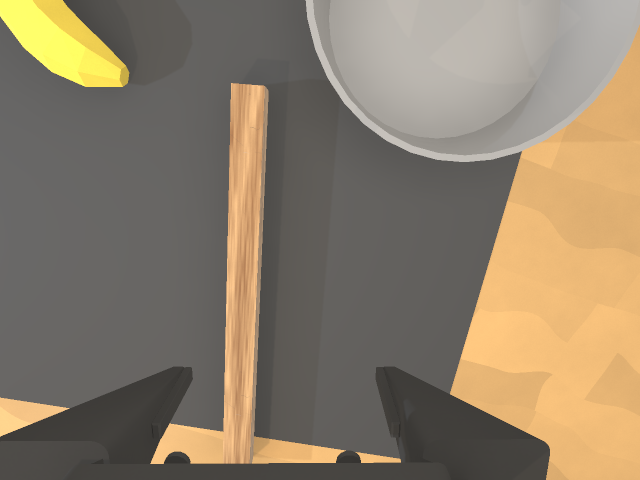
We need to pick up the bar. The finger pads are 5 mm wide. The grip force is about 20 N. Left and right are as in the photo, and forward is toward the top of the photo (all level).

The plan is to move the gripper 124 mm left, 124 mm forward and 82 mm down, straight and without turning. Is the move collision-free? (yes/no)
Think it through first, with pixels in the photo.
Path of the gripper's tip: [284, 372] to [29, 40]
Height above the table: 142 mm to 59 mm
Nothing is in the way.
Answer: yes

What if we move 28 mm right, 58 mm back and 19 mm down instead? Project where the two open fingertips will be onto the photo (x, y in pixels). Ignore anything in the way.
[282, 470] and [429, 470]

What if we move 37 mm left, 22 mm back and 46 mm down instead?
[146, 360] and [279, 360]

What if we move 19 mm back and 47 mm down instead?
[226, 354] and [359, 354]

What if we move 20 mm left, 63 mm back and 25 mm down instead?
[173, 470] and [315, 469]

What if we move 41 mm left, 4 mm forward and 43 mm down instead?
[129, 311] and [269, 311]

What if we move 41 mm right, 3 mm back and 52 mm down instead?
[314, 315] and [445, 316]

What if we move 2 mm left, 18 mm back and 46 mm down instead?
[220, 353] and [354, 353]
